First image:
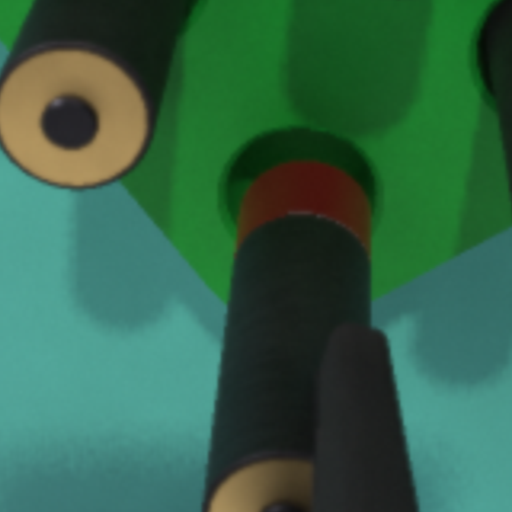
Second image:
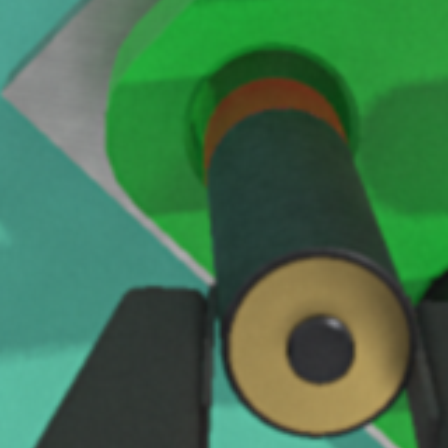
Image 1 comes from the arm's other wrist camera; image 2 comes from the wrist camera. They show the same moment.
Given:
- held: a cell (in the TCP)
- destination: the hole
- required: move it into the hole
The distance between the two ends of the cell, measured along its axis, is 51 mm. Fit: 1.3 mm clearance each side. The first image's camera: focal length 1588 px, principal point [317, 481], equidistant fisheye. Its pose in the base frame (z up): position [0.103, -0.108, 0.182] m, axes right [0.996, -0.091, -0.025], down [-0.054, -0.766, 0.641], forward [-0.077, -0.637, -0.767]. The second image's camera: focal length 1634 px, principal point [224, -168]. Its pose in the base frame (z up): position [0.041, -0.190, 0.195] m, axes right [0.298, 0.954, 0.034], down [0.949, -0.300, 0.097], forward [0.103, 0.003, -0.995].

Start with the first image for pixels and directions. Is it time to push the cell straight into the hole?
Yes. It's lined up and straight, so push it straight in.
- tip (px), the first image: [305, 217]
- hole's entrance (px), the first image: [300, 199]
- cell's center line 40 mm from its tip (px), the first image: [291, 445]
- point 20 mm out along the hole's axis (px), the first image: [293, 298]
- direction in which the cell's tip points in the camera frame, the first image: [0.03, -0.64, 0.77]
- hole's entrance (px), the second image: [271, 129]
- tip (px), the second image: [273, 145]
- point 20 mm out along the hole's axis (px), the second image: [285, 190]
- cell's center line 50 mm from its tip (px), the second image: [319, 346]
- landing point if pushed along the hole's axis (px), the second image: [271, 136]
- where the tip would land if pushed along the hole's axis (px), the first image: [306, 200]
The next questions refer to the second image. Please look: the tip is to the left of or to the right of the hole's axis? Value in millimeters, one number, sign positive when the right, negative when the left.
-0.2
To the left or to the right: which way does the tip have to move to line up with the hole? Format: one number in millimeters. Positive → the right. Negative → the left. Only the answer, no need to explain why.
0.2
